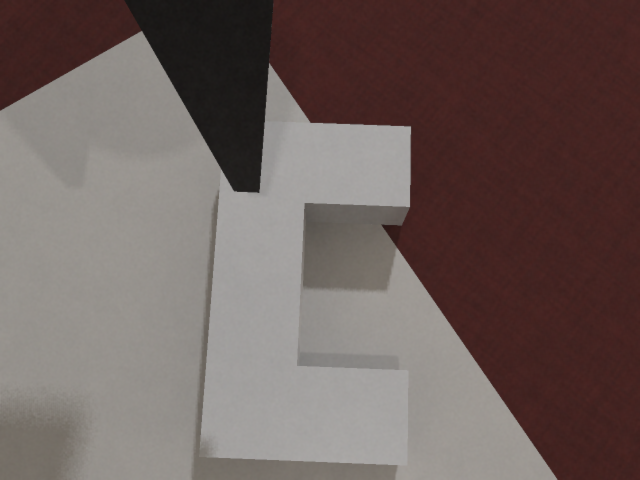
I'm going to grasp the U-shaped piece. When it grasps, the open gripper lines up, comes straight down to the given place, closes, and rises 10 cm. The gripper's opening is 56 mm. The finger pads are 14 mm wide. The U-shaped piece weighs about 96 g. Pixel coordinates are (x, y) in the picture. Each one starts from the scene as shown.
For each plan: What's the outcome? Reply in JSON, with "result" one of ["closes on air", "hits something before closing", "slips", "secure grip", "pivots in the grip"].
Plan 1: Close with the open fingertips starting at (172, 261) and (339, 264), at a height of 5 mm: {"result": "secure grip"}
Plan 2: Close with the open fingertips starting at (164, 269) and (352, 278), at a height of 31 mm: {"result": "closes on air"}
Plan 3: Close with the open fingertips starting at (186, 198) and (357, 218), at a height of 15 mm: {"result": "hits something before closing"}
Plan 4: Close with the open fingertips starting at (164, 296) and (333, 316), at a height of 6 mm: {"result": "secure grip"}
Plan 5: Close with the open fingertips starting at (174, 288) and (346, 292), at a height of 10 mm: {"result": "secure grip"}
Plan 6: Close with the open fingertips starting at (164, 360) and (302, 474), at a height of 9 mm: {"result": "hits something before closing"}
